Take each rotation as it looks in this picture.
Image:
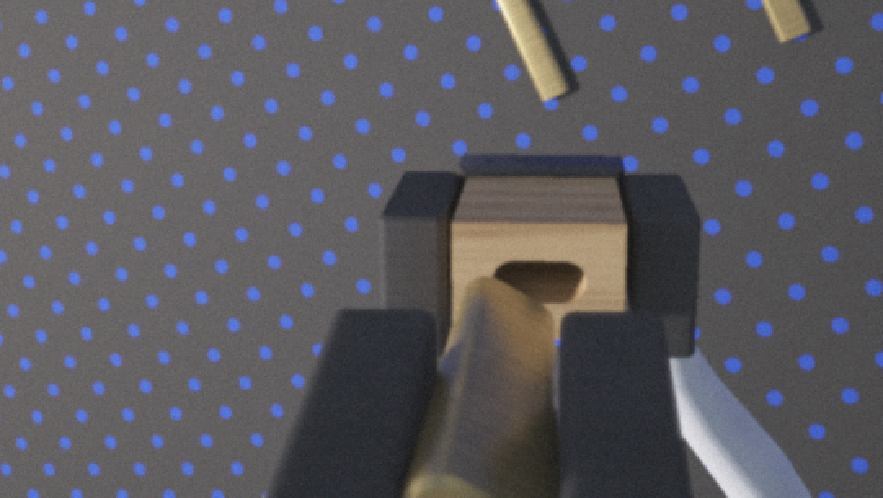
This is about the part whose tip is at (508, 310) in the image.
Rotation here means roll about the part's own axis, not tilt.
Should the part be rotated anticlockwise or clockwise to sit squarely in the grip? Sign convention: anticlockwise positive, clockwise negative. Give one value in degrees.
29
